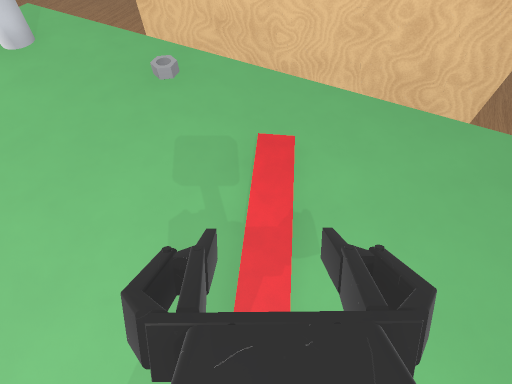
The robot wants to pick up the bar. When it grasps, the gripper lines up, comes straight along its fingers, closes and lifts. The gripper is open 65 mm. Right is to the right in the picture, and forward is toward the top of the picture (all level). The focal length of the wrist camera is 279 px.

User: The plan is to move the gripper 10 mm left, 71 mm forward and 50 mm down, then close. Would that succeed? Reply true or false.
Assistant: false

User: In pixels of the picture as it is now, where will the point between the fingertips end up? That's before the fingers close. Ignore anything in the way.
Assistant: (253, 195)
